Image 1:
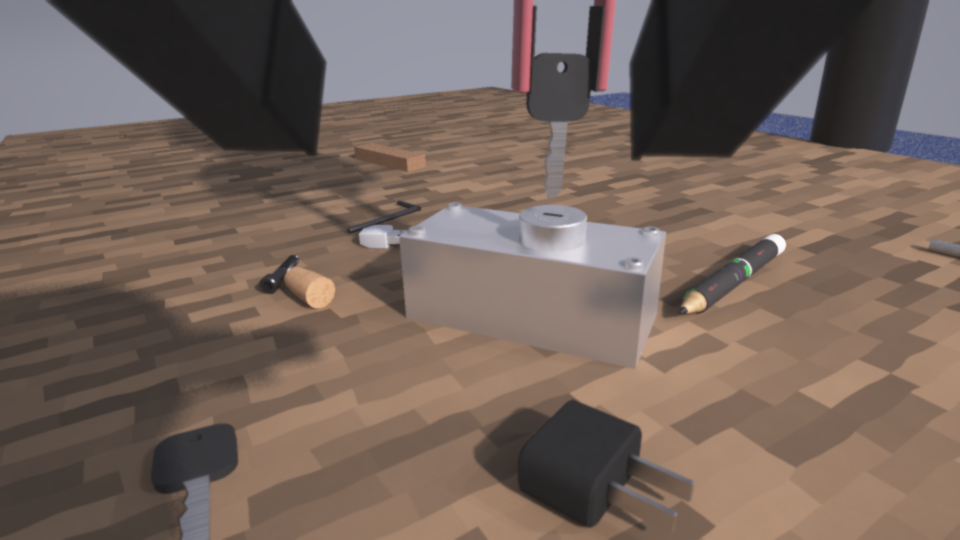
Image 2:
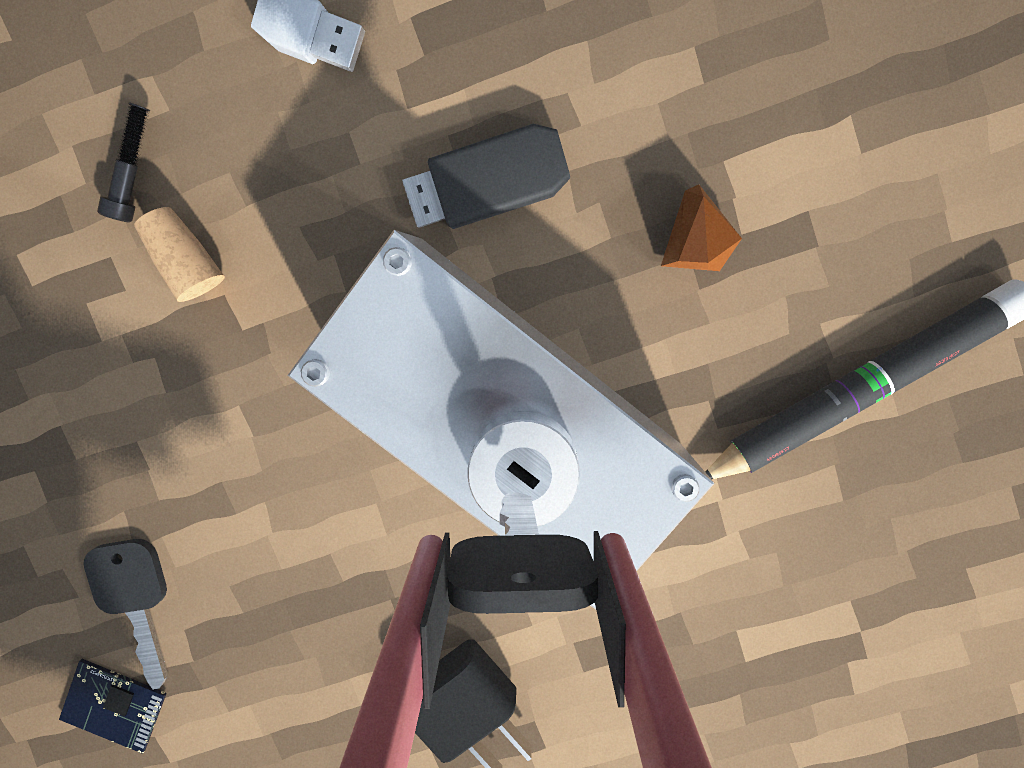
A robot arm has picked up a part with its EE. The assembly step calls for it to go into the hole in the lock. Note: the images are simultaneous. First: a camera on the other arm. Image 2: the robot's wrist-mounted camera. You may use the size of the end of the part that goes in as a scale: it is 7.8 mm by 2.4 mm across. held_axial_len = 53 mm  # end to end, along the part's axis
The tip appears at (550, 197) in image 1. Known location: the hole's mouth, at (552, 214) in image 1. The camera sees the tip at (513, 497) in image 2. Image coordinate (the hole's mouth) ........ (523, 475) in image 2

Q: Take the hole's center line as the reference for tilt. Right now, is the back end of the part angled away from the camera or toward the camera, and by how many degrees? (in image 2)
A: Toward the camera, 3 degrees
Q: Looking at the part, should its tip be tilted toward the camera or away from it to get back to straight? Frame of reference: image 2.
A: toward
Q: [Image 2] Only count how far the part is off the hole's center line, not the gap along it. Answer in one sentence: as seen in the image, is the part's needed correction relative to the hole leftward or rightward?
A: Its needed correction is rightward.
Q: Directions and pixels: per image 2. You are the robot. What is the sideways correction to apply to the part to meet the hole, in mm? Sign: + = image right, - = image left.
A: +1.9 mm
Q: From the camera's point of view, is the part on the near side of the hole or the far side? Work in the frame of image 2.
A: The far side.
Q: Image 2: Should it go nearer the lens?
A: Yes
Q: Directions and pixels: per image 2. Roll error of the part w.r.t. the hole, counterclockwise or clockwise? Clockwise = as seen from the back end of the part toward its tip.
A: Counterclockwise
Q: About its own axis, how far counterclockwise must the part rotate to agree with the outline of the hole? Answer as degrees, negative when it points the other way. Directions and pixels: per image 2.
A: -39
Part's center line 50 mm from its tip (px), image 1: (561, 62)
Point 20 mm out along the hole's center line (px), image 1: (554, 166)
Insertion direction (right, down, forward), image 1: [0.02, 0.91, 0.41]
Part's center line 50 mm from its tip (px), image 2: (524, 592)
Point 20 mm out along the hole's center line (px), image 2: (521, 503)
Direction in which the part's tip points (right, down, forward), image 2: [-0.03, -0.12, 0.99]
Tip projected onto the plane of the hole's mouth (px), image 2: (514, 486)
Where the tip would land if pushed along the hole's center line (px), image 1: (550, 217)
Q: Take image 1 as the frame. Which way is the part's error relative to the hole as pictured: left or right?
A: Left
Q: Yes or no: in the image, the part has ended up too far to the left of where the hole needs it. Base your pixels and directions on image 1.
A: Yes
